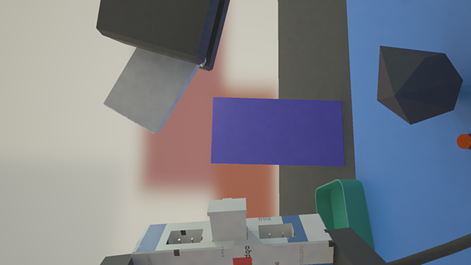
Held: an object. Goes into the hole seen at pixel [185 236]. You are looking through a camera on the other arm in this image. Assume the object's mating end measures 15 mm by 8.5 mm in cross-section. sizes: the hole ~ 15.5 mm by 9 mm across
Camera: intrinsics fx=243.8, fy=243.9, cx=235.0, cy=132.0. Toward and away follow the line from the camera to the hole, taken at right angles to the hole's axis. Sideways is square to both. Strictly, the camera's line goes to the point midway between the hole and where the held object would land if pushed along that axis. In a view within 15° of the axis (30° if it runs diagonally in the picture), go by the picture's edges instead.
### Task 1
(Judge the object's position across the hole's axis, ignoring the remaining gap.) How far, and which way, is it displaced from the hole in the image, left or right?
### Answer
9.2 mm left

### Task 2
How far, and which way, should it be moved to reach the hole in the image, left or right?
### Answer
9.2 mm right

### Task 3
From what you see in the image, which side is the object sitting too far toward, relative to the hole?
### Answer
The left

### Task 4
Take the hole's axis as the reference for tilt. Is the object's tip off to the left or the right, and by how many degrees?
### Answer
The left, 39°

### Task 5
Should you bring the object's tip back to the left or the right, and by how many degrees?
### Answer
The right, 39°

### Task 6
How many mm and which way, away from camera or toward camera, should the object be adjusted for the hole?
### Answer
24.2 mm away from the camera.

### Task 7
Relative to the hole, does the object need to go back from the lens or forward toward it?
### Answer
Back from the lens, 24.2 mm.

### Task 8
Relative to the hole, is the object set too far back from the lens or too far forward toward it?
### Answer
Too far forward toward the lens, 24.2 mm.
